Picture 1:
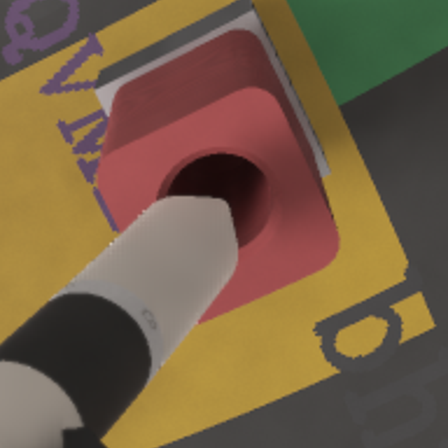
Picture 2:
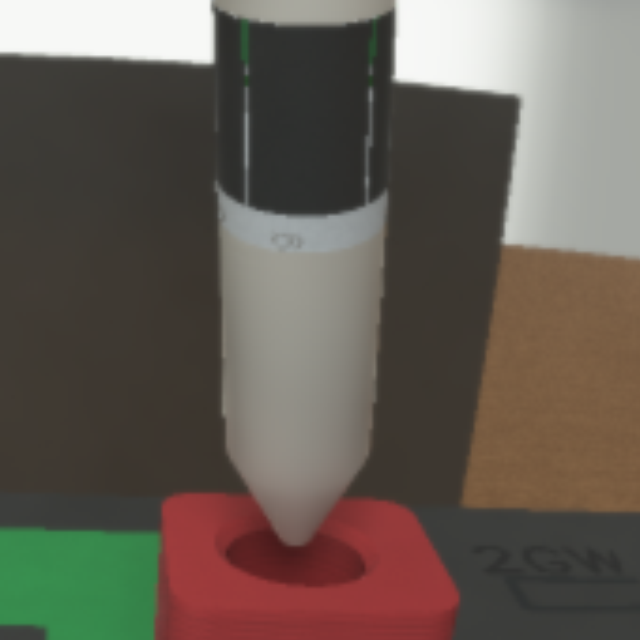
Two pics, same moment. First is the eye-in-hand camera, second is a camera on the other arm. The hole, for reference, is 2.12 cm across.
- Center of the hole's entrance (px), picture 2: [297, 546]
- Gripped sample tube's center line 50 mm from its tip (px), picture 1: [112, 327]
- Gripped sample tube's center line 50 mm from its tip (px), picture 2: [302, 240]
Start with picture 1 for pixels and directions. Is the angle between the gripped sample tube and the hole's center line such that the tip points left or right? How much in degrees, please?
Right, 19.9°
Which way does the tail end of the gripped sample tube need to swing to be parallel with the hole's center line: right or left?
Right
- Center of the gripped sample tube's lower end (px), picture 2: [295, 534]
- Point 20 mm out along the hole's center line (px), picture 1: [221, 248]
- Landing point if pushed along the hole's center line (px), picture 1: [217, 206]
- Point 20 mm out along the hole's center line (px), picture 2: [311, 422]
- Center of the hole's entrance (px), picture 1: [219, 207]
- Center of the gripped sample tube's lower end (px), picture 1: [217, 210]
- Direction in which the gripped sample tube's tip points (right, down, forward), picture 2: [0.02, 0.74, 0.67]
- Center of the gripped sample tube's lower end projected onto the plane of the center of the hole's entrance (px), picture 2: [294, 547]
